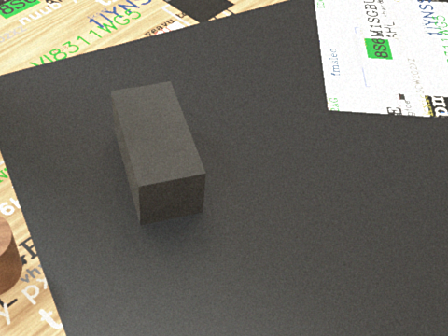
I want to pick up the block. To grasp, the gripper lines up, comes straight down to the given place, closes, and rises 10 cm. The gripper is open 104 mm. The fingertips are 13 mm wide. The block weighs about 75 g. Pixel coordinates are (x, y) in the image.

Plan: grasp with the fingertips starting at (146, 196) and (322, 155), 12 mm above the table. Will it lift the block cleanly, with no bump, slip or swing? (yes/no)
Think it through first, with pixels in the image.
Way in: a finger hits the block at (138, 163).
Answer: no
